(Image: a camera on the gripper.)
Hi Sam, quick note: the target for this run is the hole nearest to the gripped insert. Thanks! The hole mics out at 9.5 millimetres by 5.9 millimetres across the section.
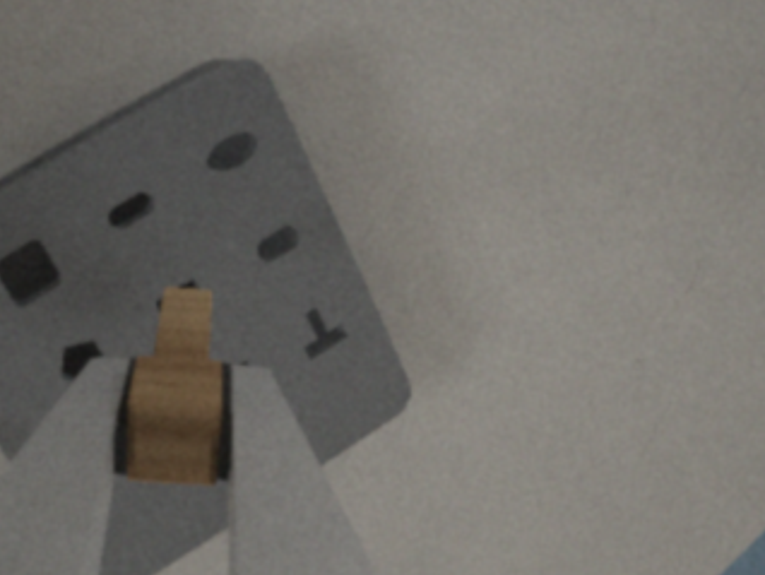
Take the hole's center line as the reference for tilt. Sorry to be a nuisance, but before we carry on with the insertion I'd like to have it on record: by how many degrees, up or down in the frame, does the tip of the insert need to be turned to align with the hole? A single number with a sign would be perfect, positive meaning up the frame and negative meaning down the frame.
-7°
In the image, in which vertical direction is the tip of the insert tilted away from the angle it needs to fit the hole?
Up
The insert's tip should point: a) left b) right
a
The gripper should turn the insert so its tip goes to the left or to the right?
So the tip goes to the left.
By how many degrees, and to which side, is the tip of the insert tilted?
19° to the right
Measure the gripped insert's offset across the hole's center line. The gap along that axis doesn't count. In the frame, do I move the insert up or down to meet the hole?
down
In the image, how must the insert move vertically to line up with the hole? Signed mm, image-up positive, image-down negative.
-5.1 mm
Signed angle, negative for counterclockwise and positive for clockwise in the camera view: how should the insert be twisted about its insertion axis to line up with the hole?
-30°
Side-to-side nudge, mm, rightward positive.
4.1 mm
